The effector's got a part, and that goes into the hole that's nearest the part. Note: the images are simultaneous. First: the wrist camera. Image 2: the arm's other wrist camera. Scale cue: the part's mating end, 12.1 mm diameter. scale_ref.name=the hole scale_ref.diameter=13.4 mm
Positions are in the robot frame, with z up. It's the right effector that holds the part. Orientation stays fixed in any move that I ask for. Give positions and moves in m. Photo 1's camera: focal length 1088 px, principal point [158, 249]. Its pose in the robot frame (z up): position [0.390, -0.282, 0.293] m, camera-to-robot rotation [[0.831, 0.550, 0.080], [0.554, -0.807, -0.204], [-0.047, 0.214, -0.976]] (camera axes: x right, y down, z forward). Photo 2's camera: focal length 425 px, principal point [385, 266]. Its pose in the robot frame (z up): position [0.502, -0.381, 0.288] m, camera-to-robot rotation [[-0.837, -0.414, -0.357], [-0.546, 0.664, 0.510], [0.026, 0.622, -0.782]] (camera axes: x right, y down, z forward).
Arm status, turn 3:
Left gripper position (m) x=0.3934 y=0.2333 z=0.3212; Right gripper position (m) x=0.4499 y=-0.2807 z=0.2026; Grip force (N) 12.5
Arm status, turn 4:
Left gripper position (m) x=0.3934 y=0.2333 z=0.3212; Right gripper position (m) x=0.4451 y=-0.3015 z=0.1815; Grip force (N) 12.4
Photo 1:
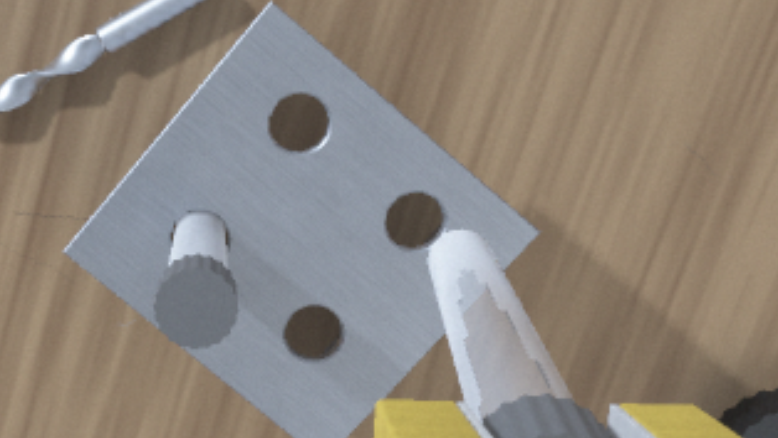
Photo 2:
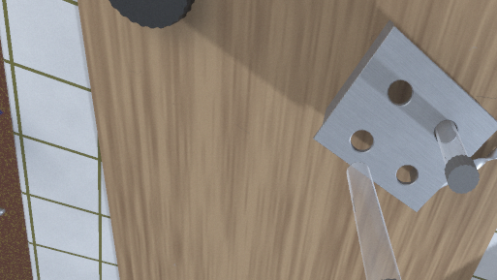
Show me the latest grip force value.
12.4 N
